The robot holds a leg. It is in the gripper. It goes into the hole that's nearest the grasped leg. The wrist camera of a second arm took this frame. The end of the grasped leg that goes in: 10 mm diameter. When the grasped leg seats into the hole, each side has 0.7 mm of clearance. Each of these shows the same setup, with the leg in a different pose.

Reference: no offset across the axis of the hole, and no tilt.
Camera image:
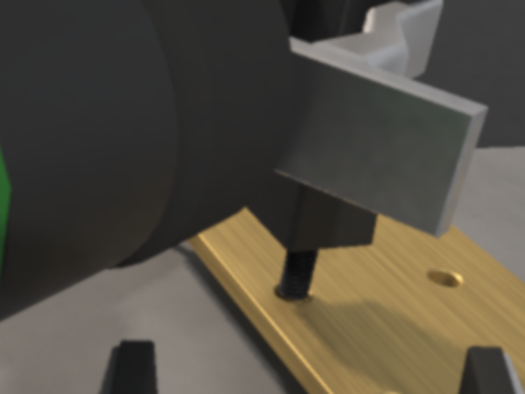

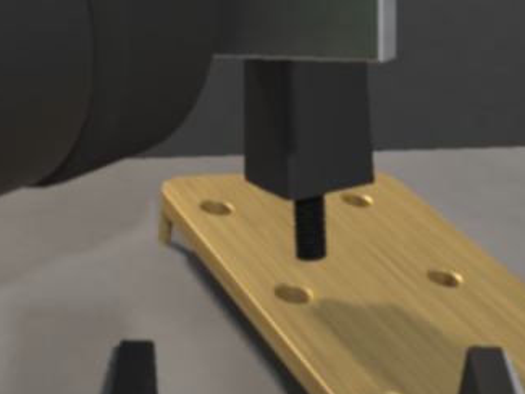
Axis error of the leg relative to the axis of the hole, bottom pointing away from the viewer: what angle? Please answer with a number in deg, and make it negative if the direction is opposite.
-6.0
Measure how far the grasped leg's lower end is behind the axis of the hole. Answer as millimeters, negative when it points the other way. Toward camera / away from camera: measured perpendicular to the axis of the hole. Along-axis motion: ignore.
3.6
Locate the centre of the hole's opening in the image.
(293, 293)
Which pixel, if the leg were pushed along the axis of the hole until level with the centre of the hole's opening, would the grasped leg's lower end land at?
(303, 289)

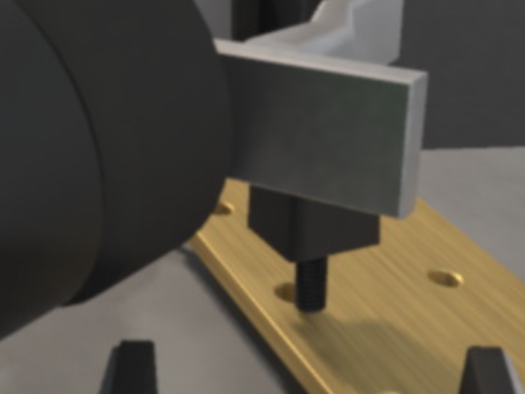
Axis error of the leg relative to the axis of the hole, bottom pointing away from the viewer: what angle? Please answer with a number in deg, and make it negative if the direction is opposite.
-0.4
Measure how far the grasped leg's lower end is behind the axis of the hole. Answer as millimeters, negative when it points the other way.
-9.4
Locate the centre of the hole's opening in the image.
(293, 293)
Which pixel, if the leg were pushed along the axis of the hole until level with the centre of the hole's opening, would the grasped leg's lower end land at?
(308, 312)

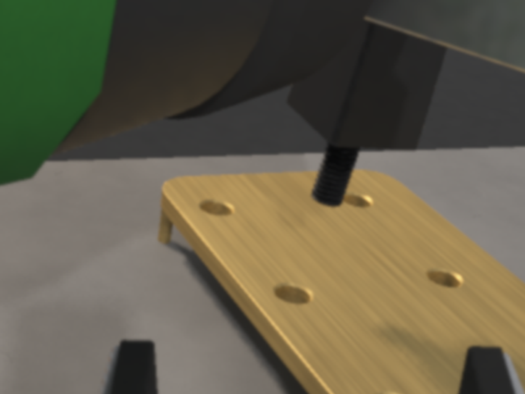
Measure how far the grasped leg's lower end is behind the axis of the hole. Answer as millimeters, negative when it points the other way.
6.4
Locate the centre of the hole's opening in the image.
(293, 293)
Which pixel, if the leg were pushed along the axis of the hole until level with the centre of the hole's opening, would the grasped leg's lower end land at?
(306, 285)
